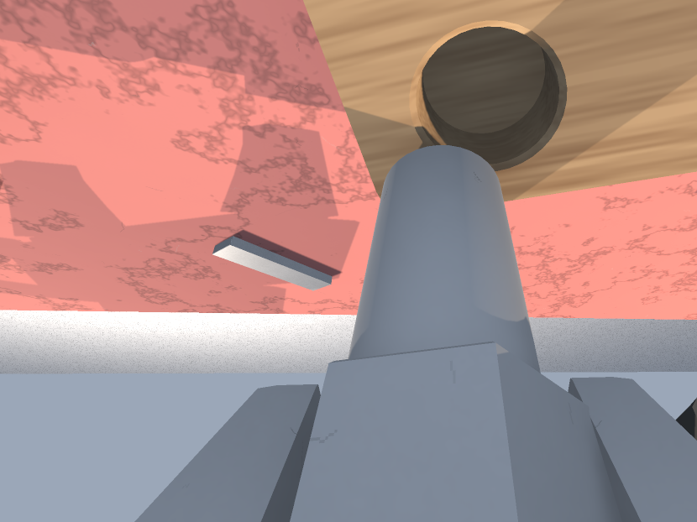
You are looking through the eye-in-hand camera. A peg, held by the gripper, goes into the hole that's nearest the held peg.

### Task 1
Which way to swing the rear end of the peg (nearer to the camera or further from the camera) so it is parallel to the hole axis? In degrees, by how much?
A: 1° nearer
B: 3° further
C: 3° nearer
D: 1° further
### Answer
C
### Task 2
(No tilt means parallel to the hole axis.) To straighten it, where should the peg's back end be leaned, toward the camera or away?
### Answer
It should be leaned toward the camera.
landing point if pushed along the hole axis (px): (441, 189)
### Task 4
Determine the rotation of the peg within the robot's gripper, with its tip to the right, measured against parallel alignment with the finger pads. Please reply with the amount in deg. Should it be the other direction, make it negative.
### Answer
1
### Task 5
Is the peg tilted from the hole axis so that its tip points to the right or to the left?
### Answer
left
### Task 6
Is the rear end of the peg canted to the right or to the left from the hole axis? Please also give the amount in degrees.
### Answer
right, 3°
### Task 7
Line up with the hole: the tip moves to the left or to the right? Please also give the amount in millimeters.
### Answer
right, 9.0 mm
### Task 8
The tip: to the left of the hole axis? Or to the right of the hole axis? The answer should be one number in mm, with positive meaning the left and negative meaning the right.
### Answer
9.0
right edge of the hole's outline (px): (559, 104)
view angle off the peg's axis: 36°
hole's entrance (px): (486, 104)
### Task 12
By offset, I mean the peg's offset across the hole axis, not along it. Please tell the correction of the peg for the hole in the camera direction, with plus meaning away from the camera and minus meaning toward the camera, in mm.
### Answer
-19.2 mm
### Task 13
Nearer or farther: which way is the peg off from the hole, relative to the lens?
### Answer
Farther
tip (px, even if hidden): (441, 191)
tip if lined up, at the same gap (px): (486, 106)
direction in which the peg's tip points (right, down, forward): [0.02, -0.61, 0.79]
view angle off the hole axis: 21°
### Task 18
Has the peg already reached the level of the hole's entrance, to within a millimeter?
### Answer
yes
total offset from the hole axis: 21.2 mm
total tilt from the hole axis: 4°
